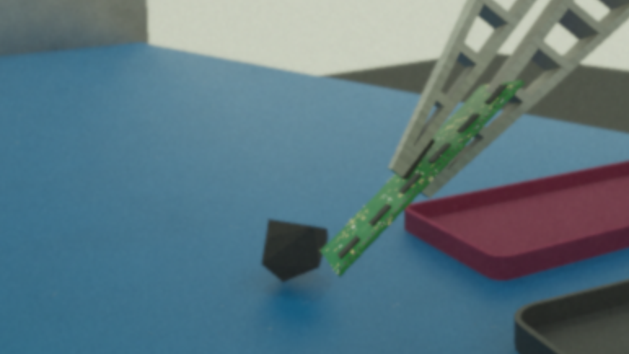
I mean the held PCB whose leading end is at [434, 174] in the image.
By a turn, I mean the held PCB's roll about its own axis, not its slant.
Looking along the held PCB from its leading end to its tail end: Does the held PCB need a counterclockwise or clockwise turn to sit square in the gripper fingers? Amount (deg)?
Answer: counterclockwise, 8 deg
